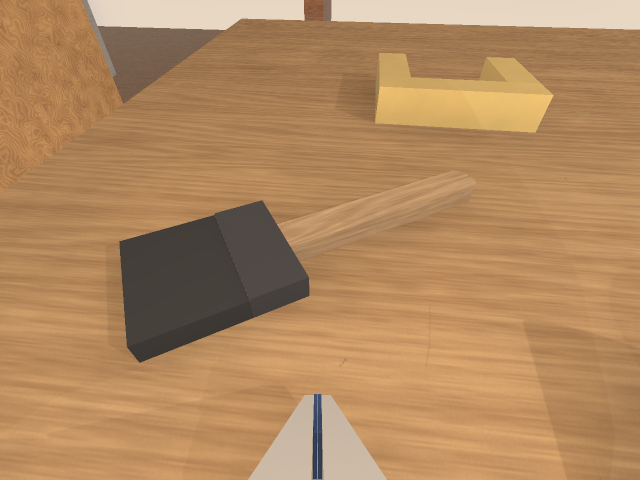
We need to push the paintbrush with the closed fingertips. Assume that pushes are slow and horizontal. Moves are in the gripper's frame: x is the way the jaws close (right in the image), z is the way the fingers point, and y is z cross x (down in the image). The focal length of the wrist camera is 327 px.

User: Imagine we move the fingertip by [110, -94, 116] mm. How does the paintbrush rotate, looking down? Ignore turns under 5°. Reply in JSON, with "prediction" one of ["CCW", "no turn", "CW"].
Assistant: {"prediction": "no turn"}
